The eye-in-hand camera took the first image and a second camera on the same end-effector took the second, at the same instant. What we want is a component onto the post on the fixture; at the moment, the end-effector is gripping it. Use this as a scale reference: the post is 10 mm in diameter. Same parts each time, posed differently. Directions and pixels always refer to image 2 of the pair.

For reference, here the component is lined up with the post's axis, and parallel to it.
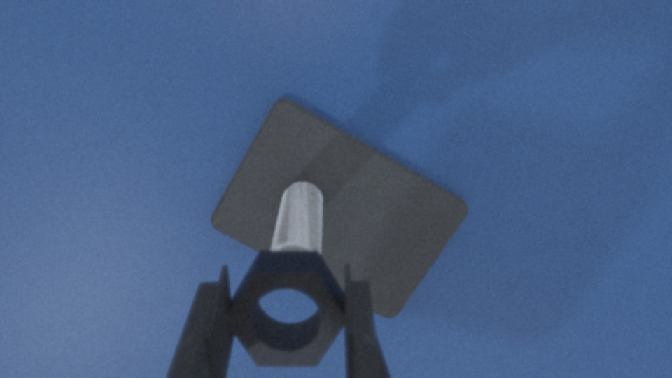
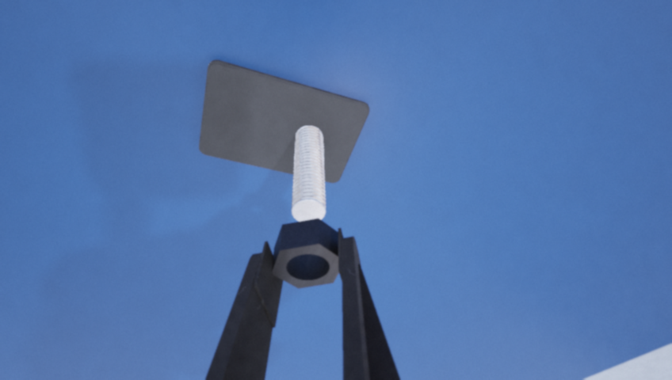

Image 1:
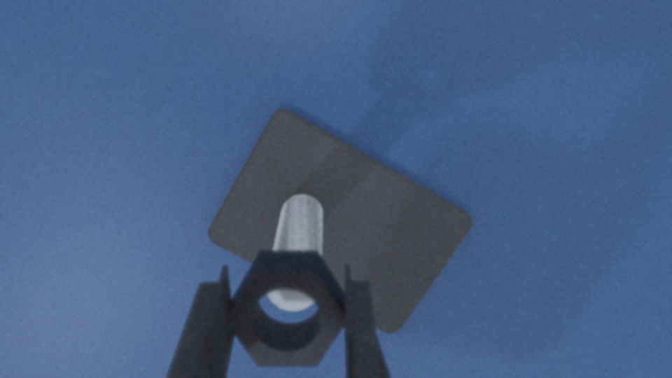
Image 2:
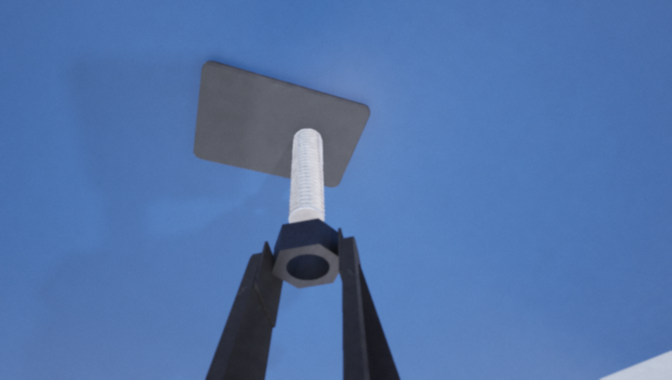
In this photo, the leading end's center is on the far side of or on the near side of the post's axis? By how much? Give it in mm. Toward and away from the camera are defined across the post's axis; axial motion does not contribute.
1.6 mm to the far side
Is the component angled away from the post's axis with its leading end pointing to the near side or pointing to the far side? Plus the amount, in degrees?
0.0 degrees
